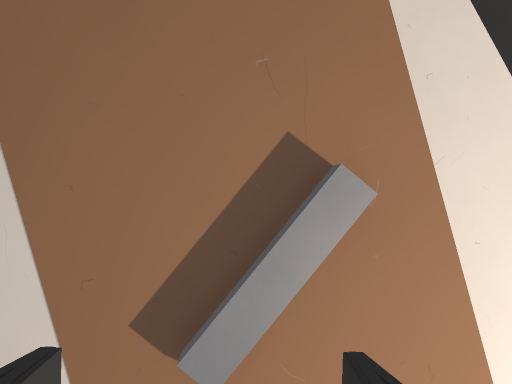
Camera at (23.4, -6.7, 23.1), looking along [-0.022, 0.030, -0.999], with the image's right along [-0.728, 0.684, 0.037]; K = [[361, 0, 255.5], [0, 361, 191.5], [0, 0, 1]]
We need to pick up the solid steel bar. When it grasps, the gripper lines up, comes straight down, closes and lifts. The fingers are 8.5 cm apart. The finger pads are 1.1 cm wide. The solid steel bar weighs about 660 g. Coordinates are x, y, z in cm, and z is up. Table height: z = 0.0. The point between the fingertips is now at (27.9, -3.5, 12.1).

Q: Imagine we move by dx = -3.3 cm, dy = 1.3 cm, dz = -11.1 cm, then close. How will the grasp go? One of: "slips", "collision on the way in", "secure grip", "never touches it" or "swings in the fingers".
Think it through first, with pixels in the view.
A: Open fingertips: (207, 255) and (345, 259)
Their height above the table: 1.0 cm
Way in: clear.
The fingers overlap it by 1.0 cm from their tips.
Width at the pads: 4.0 cm
Once gripped, the pads press on it about 30° from head-on.
Weight: about 660 g
Center of mass: (276, 275), 1.4 cm horizontally from the middle of where it's gripped
That's more twist than the pads can resist.
Answer: swings in the fingers

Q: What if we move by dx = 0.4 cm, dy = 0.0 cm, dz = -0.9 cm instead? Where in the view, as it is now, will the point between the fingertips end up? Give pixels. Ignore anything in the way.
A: (198, 363)

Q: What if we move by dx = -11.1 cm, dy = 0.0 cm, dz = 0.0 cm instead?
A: (465, 119)

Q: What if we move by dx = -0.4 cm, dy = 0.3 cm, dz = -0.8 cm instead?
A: (221, 355)

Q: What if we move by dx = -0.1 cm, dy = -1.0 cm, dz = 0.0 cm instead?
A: (183, 343)

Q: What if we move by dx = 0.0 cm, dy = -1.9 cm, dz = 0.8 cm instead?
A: (154, 333)
